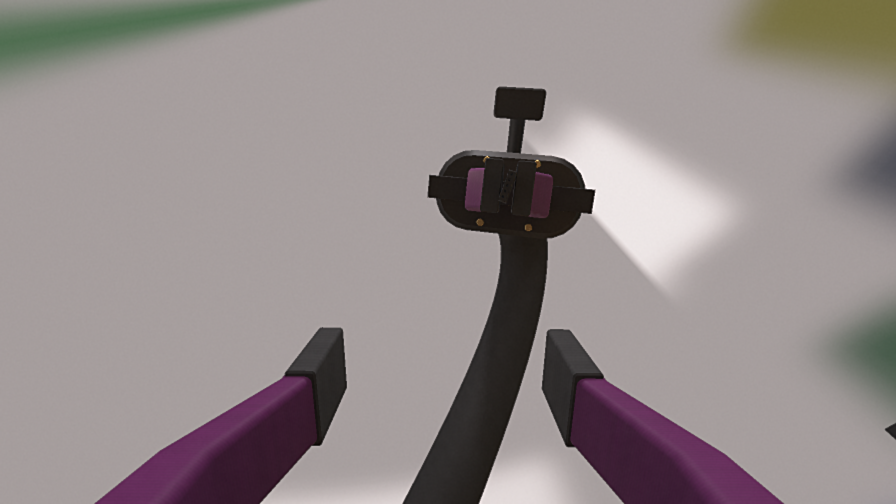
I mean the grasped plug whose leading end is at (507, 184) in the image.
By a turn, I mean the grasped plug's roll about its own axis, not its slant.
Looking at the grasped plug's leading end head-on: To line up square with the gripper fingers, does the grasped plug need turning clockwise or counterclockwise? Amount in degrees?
counterclockwise, 14°

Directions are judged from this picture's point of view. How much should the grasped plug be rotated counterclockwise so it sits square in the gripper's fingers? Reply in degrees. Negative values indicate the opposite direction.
14

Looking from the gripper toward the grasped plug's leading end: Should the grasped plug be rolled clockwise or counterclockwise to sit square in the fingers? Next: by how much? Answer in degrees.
clockwise, 14°
